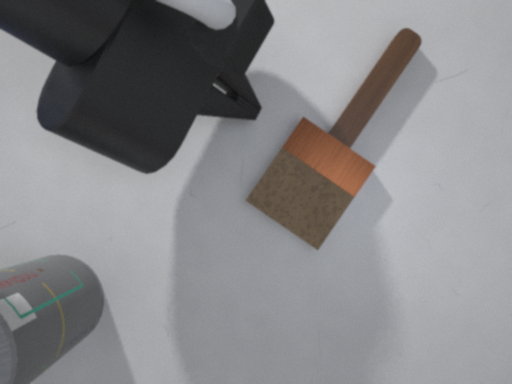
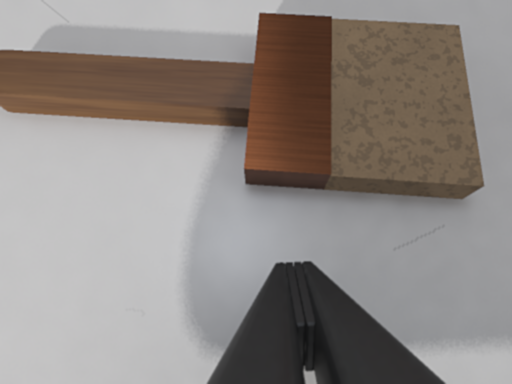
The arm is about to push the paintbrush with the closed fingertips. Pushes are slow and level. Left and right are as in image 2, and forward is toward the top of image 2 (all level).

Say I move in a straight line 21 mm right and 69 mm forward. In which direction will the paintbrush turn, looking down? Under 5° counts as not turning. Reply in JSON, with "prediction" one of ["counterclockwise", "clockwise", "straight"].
{"prediction": "counterclockwise"}
